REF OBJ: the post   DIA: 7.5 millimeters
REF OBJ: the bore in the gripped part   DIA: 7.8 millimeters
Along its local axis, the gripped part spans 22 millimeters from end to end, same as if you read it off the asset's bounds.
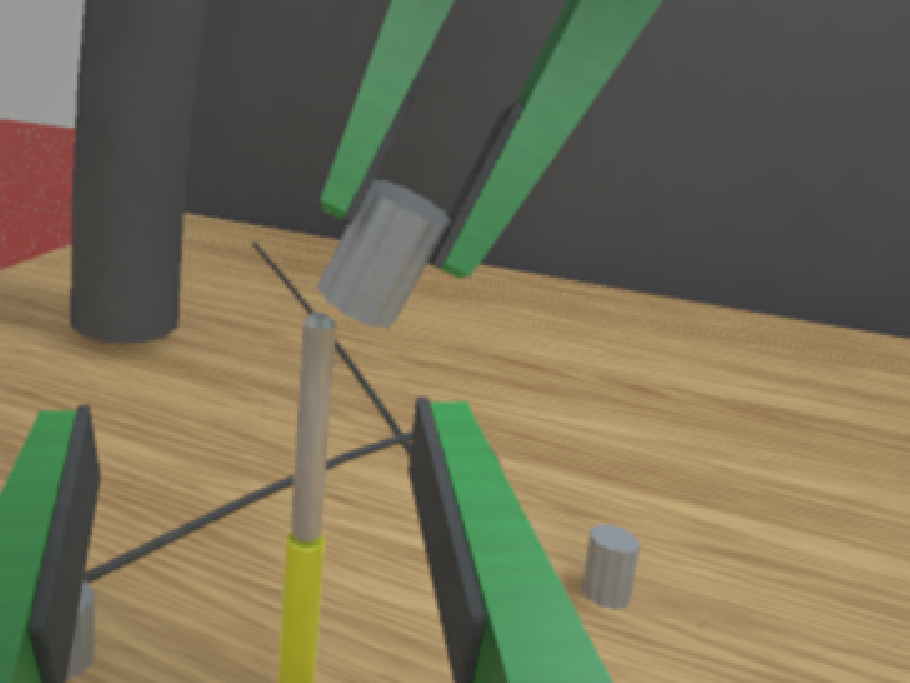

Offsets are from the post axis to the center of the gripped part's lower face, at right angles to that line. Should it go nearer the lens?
No

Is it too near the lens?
Yes

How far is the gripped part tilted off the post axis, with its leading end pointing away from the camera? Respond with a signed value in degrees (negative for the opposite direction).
3.1
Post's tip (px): (320, 315)
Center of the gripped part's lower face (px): (356, 303)
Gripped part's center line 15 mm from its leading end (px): (393, 233)
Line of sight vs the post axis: 69.1°
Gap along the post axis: 16.7 mm
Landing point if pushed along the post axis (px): (349, 387)
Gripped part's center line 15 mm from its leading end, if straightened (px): (362, 224)
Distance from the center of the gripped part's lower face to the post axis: 36.6 mm
